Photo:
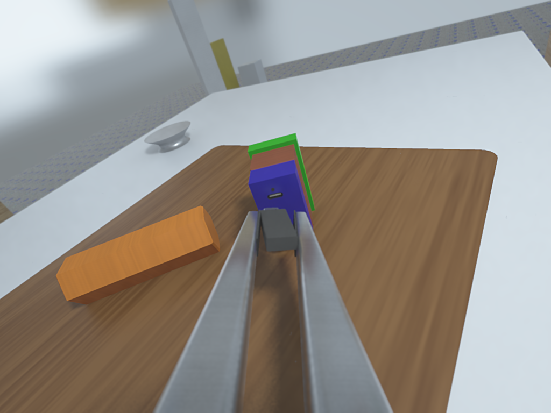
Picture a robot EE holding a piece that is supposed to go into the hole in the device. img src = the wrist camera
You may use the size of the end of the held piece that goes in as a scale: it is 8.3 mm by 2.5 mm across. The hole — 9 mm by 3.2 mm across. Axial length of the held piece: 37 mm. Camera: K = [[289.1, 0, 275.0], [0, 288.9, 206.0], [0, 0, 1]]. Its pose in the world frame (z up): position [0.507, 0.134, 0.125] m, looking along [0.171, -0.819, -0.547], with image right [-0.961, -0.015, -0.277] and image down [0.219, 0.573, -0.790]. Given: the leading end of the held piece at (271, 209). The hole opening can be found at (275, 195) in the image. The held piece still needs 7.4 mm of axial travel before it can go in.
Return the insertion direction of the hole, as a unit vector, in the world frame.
[0.00, -1.00, 0.00]
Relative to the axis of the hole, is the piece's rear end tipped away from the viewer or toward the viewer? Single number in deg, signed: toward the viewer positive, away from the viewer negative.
+13
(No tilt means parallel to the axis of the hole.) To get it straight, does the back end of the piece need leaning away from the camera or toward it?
Away from the camera
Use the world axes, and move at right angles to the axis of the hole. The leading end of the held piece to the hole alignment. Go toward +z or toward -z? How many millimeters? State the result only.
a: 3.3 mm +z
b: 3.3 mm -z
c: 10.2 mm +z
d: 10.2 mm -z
a
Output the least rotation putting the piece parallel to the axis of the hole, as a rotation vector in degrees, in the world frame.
[-10, 0, -12]
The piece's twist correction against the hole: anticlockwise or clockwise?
The twist correction is anticlockwise.
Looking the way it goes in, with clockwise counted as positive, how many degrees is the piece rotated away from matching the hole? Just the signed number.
+17
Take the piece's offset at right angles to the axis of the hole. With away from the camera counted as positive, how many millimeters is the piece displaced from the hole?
4.1 mm
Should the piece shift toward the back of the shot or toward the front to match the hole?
Toward the front
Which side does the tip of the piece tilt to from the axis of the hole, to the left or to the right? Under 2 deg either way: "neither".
Left
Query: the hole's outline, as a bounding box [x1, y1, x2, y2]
[267, 192, 283, 199]
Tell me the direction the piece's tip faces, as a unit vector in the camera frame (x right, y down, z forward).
[-0.14, -0.37, 0.92]
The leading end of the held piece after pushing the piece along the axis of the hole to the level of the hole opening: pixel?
(271, 201)
